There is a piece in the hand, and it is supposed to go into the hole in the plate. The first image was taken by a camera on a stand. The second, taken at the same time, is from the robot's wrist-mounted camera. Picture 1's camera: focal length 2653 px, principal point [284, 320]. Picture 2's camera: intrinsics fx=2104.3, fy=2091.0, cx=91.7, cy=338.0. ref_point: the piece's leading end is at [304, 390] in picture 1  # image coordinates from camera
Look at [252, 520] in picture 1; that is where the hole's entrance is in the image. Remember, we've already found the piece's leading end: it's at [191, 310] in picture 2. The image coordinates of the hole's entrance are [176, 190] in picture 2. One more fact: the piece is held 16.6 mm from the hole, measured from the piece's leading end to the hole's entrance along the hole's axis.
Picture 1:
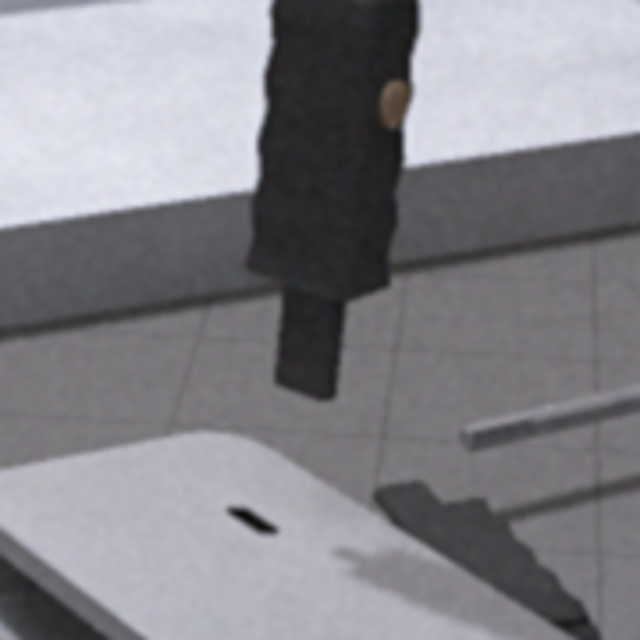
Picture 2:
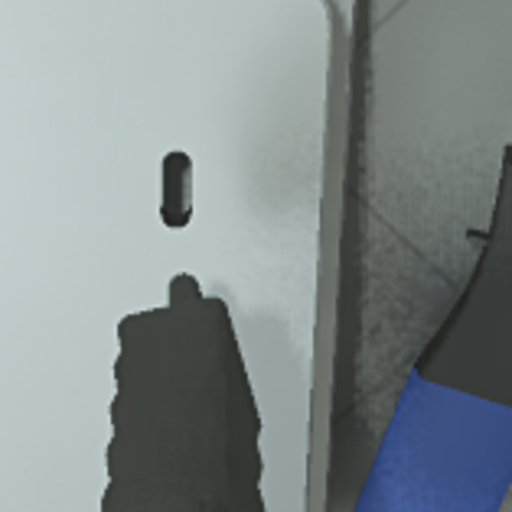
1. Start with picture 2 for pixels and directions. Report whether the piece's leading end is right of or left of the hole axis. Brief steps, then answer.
Leading end at [191, 310], hole at [176, 190]
Gap along the axis ≈ 16.6 mm
Pushed straight in, it lands at [193, 233]
Its miss has a component of 17.9 px right
Scale that way ≈ 10.7 px/mm
Offset = 17.9 / 10.7 = 1.7 mm
Answer: right
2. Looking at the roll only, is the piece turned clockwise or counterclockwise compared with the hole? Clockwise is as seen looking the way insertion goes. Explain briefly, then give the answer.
Across its leading end, its midline runs from [176, 313] to [206, 306]
Matched to the hole, that would run from [175, 309] to [207, 310]
So it's rolled about 16° counterclockwise
Answer: counterclockwise
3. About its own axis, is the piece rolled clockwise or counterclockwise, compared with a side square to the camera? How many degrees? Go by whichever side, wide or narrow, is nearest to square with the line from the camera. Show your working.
Across its leading end, its midline runs from [176, 313] to [206, 306]
Square to the camera, that would run from [175, 309] to [207, 310]
So it's rolled about 16° counterclockwise
Answer: counterclockwise, 16 degrees
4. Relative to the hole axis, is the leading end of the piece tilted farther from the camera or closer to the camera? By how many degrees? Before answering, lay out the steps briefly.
Leading end at [191, 310]
30 mm back along its center line: [187, 485]
If it were straight, that would be at [187, 485]
The difference has a component of 0.0 px closer to the camera
At about 11.54 px/mm, that's 0.0 / 11.54 = 0.0 mm
Its tail end leans asin(0.0 / 30) = 0° that way
Answer: 0 degrees
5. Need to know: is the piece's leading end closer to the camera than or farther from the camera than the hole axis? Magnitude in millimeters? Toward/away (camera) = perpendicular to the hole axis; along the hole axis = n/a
farther, 4.4 mm
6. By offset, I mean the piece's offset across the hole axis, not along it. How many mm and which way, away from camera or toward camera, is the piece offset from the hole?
4.4 mm away from the camera.
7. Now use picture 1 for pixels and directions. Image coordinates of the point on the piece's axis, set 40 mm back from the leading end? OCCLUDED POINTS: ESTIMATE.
[345, 20]
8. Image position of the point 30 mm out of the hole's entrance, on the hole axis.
[279, 259]
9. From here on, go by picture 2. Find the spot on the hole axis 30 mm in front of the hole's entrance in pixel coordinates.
[170, 332]
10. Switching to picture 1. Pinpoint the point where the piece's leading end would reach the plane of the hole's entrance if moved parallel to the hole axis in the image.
[288, 533]
